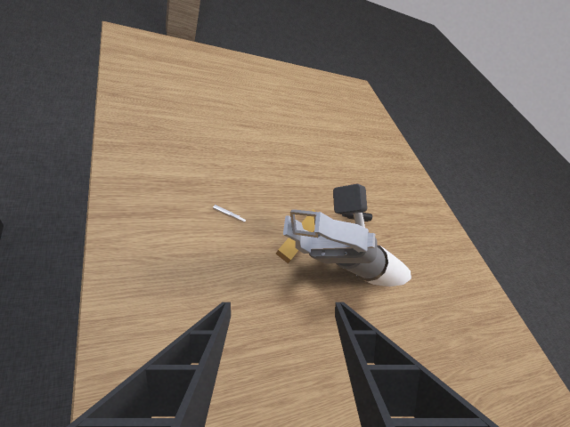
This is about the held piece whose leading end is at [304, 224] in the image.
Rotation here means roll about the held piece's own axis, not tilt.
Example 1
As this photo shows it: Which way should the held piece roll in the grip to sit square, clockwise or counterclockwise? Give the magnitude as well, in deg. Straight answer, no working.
counterclockwise, 17°
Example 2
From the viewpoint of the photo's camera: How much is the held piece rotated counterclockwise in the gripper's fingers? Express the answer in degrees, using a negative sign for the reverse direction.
-17
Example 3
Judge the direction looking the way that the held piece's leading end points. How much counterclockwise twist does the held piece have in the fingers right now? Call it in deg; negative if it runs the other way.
17
